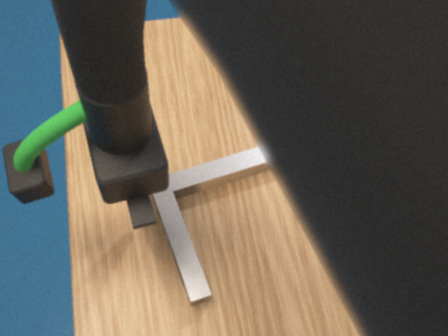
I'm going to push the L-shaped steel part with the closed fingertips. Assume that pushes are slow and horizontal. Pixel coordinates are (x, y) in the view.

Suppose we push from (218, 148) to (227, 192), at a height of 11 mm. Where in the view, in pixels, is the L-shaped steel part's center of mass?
(207, 201)

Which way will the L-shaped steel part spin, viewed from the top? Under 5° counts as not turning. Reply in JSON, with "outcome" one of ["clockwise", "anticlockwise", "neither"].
{"outcome": "clockwise"}
